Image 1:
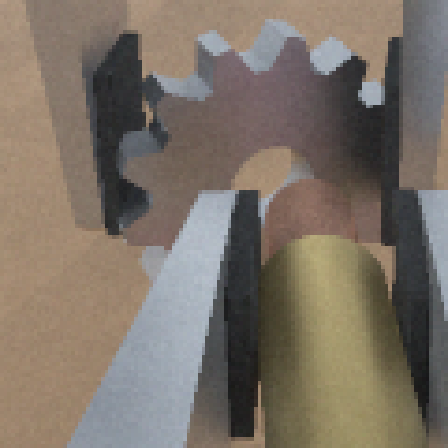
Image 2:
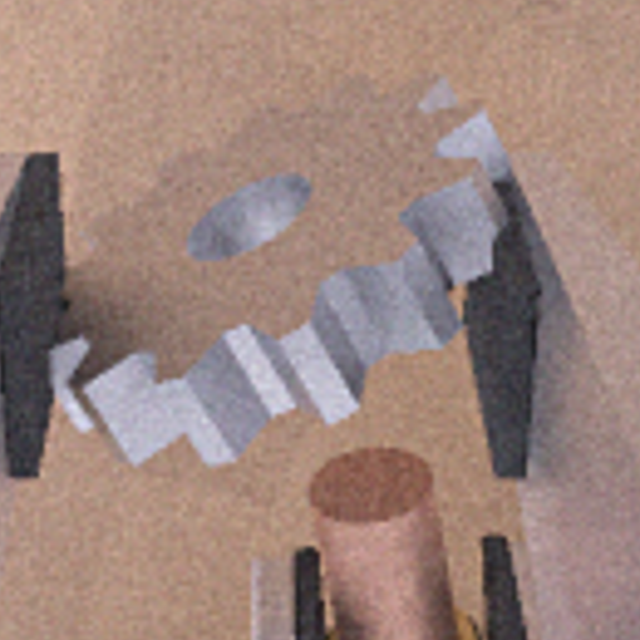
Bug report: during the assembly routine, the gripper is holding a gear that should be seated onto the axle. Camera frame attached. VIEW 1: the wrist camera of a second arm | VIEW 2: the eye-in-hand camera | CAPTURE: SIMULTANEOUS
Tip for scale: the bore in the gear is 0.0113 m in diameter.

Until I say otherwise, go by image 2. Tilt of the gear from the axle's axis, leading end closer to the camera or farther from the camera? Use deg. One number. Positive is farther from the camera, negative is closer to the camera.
-1

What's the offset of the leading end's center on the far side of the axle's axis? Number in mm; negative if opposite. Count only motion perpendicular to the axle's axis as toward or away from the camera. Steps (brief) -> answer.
Image 2: leading end at [292, 293], axle at [369, 484]
Image 1: leading end at [272, 186], axle at [308, 218]
Let g be the gap along the axis, d the offset away from image 2's camera, and s the offset to the right in image 2
s ≈ -3.2 mm
In image 2 it looks 16.1 mm out along the axis: 0.8 g + 0.59 d + 0.01 s = 16.1
In image 1 it looks 4.9 mm out along the axis: 0.45 g - 0.87 d - 0.18 s = 4.9
Solving: g = 17.3 mm, d = 4.0 mm
So: 4.0

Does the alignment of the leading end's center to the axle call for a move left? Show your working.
Leading end at [292, 293], axle at [369, 484]
Gap along the axis ≈ 17.1 mm
Pushed straight on, it lands at [326, 463]
Its miss has a component of 38.2 px left
Scale that way ≈ 11.87 px/mm
Offset = 38.2 / 11.87 = 3.2 mm
So: no

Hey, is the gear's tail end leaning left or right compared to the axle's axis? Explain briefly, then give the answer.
Leading end at [292, 293]
10 mm back along its center line: [235, 195]
If it were straight, that would be at [270, 184]
The difference has a component of 36.6 px left
At about 12.65 px/mm, that's 36.6 / 12.65 = 2.9 mm
Its tail end leans asin(2.9 / 10) = 17° that way, so its leading end points right
So: left
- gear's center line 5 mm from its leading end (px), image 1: [260, 171]
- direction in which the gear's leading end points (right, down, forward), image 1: [0.35, 0.40, -0.85]
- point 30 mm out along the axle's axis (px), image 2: [309, 166]
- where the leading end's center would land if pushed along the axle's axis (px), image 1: [279, 247]
